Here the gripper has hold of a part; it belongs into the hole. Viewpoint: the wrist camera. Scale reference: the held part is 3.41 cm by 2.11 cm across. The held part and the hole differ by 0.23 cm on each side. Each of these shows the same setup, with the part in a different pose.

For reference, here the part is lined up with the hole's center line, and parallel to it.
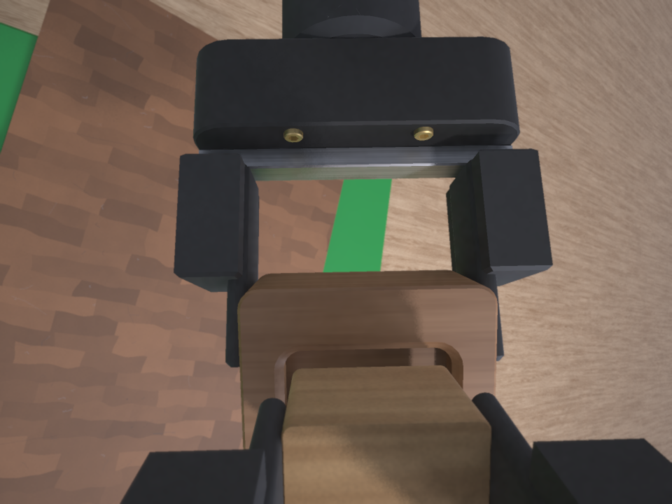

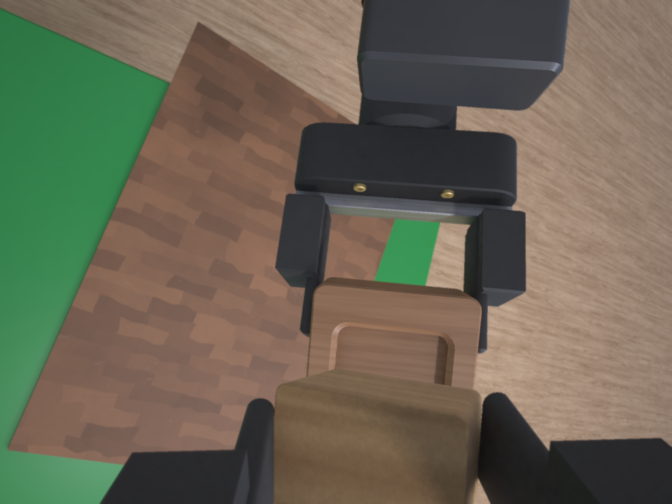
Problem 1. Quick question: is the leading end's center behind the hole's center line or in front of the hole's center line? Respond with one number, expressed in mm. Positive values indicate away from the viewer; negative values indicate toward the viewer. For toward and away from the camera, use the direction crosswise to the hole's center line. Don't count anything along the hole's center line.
-4.1
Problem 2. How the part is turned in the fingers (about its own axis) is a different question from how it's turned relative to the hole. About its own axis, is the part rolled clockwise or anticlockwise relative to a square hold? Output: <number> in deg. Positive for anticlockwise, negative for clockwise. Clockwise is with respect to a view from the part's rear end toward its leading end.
-6.5
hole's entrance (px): [389, 368]
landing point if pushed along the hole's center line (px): [390, 356]

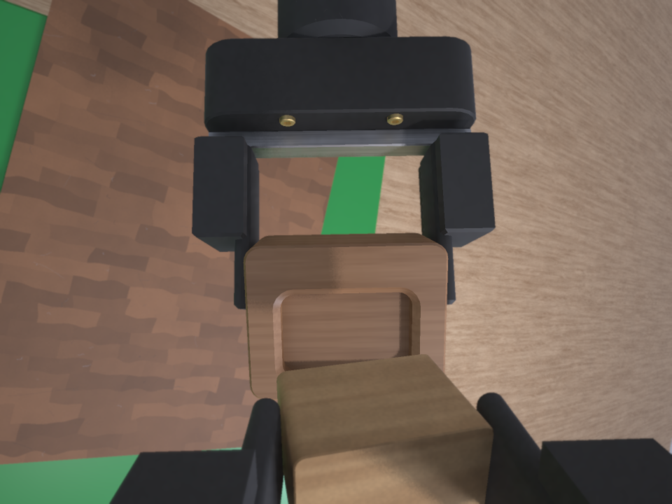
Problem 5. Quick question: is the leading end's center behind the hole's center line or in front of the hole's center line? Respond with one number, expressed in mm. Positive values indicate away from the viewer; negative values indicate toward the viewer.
+3.2
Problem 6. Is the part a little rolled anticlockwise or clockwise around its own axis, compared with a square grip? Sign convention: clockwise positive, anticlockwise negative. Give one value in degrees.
+0.7
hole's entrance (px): [347, 337]
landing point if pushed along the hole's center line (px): [347, 348]

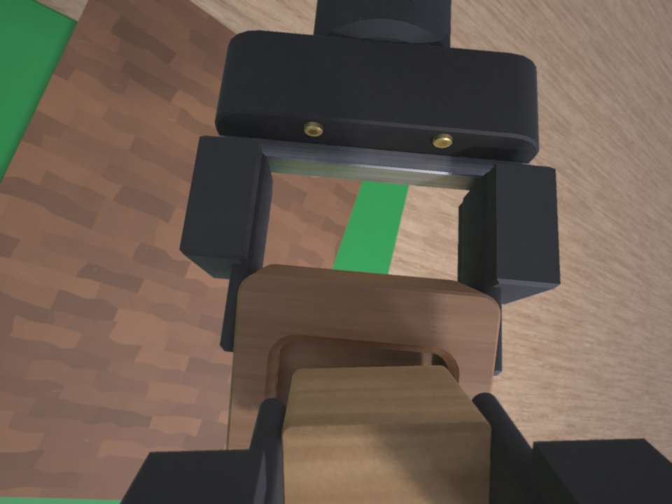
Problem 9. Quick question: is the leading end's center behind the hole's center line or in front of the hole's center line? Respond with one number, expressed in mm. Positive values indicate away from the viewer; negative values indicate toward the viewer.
+1.5
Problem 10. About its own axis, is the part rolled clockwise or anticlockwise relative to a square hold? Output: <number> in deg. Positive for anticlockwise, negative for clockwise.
0.0
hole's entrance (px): [359, 406]
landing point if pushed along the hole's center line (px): [370, 410]

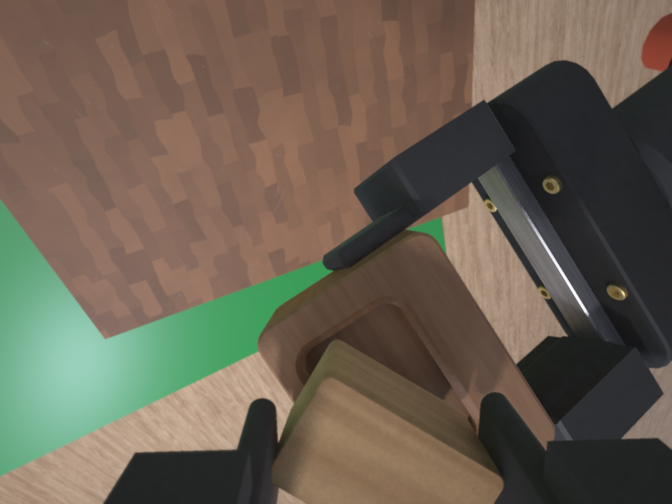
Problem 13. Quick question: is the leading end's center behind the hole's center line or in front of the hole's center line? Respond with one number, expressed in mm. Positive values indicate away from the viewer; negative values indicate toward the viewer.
+1.8
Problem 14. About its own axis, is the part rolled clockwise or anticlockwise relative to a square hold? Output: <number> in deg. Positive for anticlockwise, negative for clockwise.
-31.2
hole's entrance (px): [392, 400]
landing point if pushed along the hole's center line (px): [376, 412]
